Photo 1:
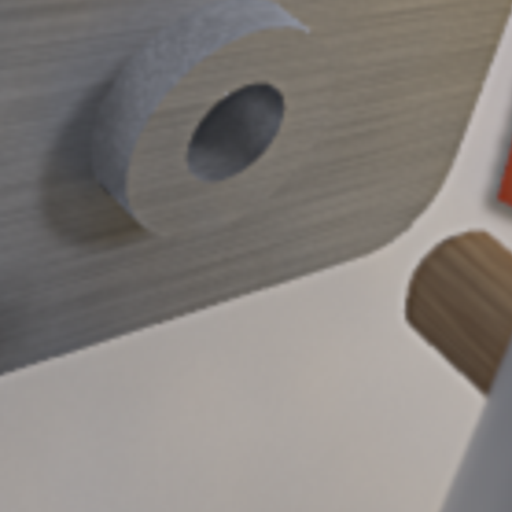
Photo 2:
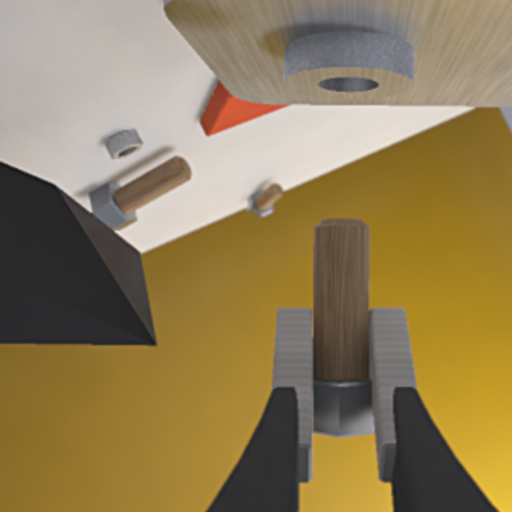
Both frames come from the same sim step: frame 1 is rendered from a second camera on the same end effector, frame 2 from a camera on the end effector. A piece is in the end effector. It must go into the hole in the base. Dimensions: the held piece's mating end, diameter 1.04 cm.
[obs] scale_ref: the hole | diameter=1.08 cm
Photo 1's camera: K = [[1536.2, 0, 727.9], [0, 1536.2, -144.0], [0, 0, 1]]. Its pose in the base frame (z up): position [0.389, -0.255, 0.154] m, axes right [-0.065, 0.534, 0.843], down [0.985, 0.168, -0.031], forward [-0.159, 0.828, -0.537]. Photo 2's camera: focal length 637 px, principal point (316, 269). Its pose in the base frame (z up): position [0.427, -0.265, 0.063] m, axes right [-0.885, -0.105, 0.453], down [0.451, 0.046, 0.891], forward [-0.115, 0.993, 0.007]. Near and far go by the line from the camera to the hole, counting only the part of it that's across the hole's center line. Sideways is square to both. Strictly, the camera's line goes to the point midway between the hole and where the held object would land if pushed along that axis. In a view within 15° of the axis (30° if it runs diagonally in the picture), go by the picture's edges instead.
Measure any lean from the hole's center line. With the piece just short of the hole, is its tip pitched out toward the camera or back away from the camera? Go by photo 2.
Back away from the camera
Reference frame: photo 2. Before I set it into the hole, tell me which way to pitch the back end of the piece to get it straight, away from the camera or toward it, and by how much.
Away from the camera by 3.1°
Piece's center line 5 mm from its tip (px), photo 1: (477, 302)
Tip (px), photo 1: (440, 270)
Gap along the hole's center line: 2.36 cm
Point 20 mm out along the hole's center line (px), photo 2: (345, 198)
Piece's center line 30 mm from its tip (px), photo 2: (340, 382)
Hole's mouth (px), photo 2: (348, 84)
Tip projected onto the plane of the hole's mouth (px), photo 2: (345, 91)
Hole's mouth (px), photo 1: (236, 132)
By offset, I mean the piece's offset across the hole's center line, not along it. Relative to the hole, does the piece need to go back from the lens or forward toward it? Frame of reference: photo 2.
Forward toward the lens, 5.0 mm.
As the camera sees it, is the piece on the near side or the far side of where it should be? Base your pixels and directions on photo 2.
the far side
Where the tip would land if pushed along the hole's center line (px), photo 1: (276, 129)
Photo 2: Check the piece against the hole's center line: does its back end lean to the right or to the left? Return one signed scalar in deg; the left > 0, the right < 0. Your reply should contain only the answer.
-1.0
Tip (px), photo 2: (341, 220)
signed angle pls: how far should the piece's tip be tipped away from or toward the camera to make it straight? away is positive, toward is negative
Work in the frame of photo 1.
-3.1°
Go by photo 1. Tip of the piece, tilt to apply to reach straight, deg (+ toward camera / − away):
3.1°
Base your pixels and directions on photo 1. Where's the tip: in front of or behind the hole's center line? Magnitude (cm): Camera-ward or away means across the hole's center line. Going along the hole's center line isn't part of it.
Behind, 0.43 cm
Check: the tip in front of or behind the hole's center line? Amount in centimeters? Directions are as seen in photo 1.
Behind, 0.43 cm
